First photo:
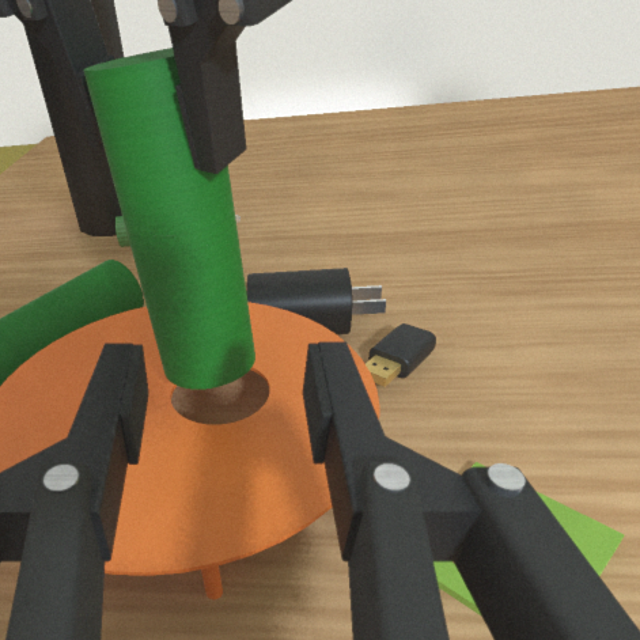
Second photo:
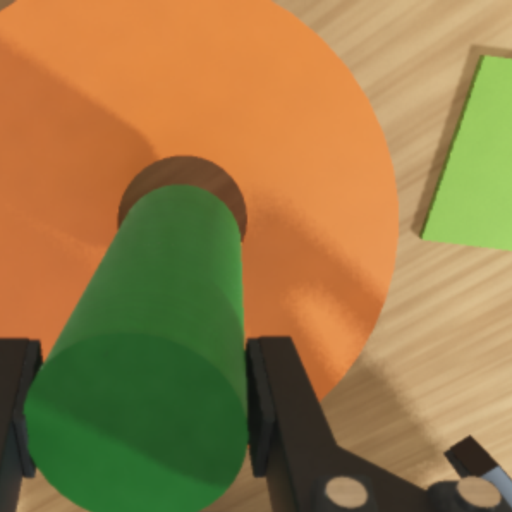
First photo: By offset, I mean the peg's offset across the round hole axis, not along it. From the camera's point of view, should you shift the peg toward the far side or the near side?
The far side

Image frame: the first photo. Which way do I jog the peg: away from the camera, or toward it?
away

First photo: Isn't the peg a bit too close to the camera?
Yes

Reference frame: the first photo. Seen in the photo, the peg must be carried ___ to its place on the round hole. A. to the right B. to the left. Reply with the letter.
A

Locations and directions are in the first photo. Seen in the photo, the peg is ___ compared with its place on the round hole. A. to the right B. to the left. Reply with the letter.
B

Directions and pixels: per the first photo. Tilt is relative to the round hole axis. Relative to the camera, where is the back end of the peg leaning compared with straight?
Away from the camera

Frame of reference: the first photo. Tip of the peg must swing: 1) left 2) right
1

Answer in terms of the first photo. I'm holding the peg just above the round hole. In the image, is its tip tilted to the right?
Yes
